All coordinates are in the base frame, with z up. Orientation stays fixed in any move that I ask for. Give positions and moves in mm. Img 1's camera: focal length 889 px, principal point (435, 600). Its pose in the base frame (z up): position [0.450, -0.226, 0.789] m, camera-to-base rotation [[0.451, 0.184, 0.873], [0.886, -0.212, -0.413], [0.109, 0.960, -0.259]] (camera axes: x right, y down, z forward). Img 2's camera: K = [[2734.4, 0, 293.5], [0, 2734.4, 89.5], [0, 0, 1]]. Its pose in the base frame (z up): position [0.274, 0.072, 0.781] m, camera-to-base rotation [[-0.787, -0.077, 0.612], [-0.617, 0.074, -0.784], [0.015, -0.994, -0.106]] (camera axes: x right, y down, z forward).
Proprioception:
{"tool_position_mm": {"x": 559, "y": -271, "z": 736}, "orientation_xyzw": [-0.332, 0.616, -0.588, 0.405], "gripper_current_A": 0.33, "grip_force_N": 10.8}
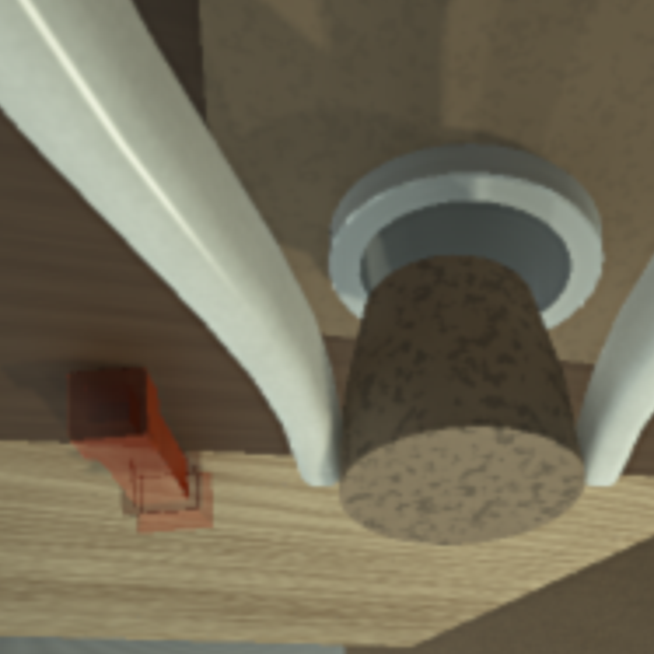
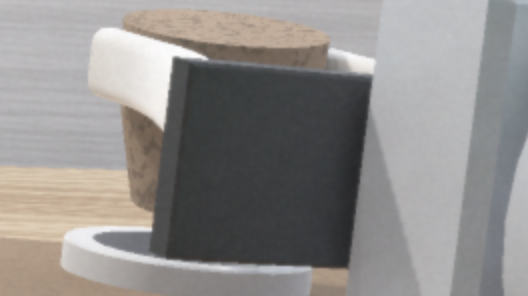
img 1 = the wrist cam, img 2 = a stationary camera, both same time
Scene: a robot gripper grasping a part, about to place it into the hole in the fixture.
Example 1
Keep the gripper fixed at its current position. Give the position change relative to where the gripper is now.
{"x": 0, "y": 0, "z": 0}
